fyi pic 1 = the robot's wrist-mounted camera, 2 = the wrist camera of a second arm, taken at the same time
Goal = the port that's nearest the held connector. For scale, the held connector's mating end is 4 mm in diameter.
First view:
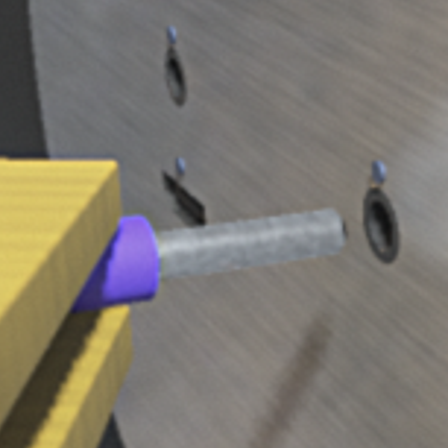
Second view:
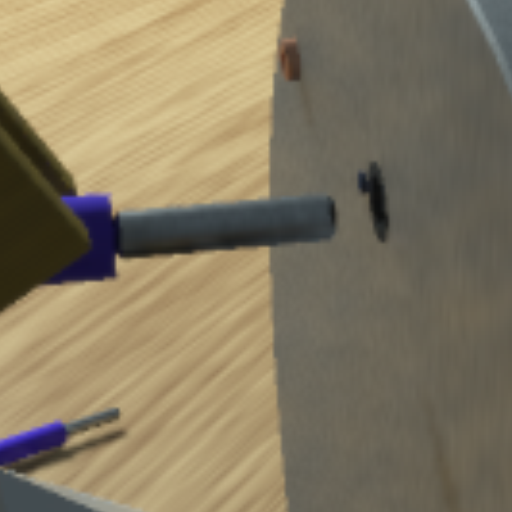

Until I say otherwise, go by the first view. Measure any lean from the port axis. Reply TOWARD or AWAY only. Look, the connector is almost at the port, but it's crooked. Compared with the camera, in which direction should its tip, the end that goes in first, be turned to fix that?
TOWARD

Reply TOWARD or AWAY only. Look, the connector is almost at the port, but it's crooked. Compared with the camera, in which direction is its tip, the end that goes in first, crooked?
AWAY

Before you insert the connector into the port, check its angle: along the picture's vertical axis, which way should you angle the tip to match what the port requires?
Up

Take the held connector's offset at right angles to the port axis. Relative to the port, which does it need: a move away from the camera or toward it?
toward

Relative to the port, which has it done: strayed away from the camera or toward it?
away
